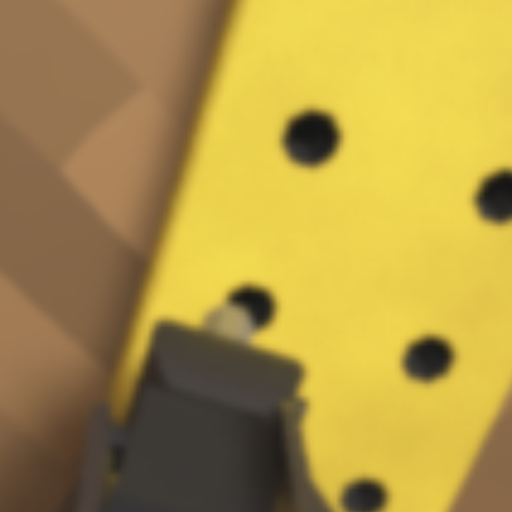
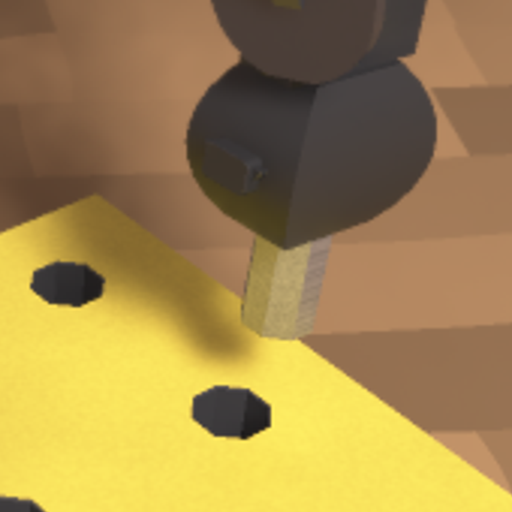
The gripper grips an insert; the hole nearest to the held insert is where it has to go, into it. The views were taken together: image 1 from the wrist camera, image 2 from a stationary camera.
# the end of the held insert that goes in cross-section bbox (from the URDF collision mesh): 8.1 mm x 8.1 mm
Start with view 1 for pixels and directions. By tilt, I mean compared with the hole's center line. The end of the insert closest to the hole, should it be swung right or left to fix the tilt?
It should be swung left.
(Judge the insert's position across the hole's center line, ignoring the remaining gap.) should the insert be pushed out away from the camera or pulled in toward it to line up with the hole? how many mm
pushed out away from the camera, 2.5 mm
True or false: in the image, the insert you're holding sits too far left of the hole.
True
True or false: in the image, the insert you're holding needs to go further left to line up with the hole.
False
